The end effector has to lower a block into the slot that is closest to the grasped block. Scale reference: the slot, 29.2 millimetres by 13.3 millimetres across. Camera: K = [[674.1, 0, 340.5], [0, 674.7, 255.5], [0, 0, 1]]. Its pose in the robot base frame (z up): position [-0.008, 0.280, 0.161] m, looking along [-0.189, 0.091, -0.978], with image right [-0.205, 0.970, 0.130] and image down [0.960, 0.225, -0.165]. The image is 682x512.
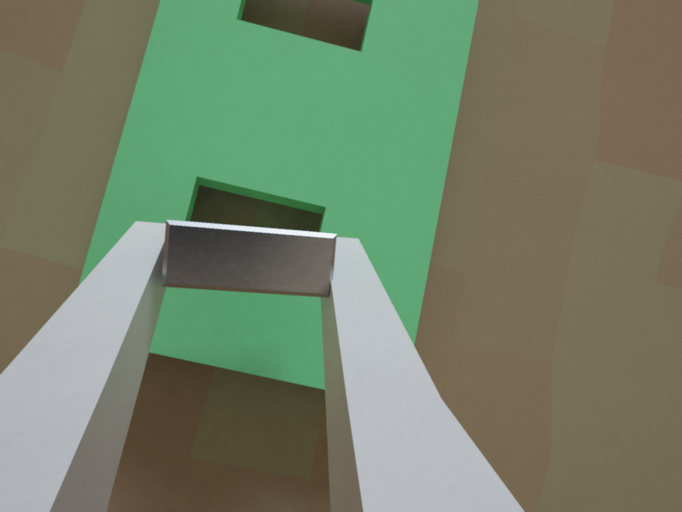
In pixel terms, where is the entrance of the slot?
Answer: [255, 220]
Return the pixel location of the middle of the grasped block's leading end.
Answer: [242, 251]
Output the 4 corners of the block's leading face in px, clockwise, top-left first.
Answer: [180, 224], [306, 234], [303, 278], [176, 269]
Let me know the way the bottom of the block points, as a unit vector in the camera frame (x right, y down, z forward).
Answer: [-0.18, -0.05, 0.98]
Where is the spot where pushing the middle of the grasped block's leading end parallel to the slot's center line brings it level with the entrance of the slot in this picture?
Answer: [243, 263]
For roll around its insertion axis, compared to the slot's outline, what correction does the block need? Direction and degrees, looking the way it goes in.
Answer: Clockwise 9°
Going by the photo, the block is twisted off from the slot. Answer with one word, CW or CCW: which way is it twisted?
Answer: CCW
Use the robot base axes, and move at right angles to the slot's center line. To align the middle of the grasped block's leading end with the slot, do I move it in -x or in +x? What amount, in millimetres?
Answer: -x, 9.8 mm
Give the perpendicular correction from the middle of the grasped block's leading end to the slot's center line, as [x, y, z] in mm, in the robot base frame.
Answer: [-9.8, 0.3, 0.0]
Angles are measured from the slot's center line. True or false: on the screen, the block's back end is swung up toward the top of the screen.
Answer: False
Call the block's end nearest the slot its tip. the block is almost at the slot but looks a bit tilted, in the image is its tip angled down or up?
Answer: its tip is angled up.
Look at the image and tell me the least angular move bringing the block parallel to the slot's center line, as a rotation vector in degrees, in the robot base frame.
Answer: [6, -11, 0]
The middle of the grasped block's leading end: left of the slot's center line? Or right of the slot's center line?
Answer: Left
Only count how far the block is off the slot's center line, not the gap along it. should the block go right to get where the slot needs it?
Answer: yes
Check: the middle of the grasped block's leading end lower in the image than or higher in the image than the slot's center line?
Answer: Lower
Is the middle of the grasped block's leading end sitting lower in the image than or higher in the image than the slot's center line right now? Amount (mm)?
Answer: Lower, 9.5 mm
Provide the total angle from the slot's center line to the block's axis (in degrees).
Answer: 13°
